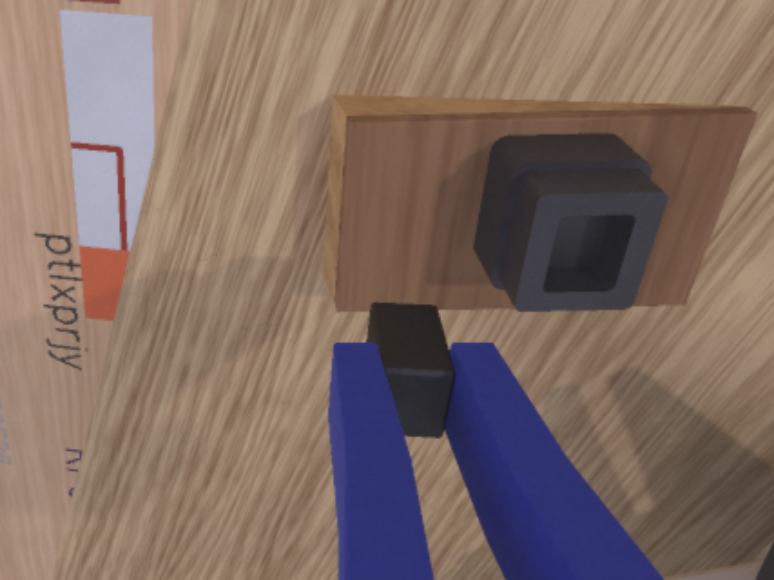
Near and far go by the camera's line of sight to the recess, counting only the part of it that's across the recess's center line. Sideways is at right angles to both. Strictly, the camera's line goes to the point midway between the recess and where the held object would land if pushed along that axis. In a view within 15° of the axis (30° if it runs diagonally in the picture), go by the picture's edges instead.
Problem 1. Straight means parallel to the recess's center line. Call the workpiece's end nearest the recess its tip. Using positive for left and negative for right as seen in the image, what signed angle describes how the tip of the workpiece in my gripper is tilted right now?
-3.9°
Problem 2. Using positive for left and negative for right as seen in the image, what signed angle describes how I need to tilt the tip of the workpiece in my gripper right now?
3.9°
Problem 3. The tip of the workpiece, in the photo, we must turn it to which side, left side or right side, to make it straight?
left
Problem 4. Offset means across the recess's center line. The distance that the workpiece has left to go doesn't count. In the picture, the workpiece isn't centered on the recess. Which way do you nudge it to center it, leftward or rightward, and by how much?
Rightward, 45 mm
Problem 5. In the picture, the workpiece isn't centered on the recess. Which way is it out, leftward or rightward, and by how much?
Leftward, 45 mm
